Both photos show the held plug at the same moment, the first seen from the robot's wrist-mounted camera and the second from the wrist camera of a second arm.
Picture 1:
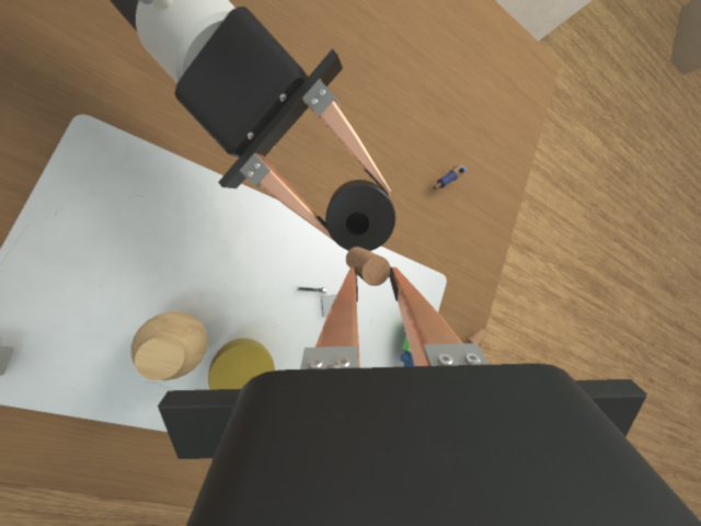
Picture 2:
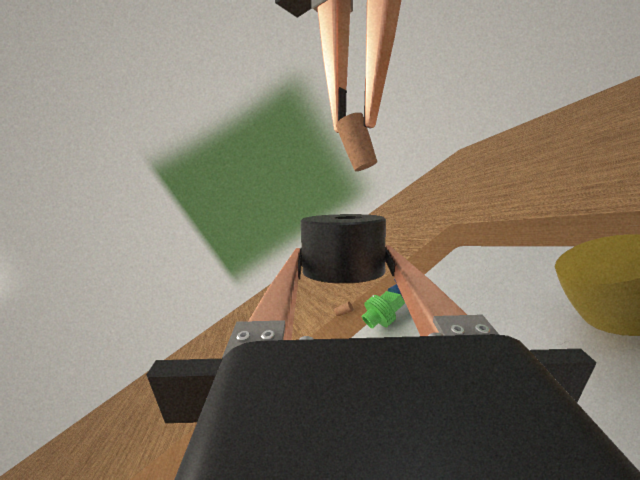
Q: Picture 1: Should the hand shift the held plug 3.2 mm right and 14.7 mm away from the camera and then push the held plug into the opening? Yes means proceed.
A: No. That move goes the wrong way. Tilt the held plug's rear end 21° left and 3° away from the camera, pivoting on its tip. Move the held plug 3.2 mm right and 14.7 mm toward the camera. Then guide it straight in.
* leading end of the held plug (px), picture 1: (356, 258)
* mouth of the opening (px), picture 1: (357, 223)
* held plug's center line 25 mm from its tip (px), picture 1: (373, 269)
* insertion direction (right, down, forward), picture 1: [-0.01, -0.35, 0.94]
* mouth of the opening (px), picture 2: (348, 217)
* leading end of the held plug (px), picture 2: (365, 166)
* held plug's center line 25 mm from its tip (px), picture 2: (351, 127)
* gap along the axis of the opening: 29.1 mm
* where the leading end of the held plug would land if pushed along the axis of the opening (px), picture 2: (365, 215)
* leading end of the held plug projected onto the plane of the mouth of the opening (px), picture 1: (355, 244)
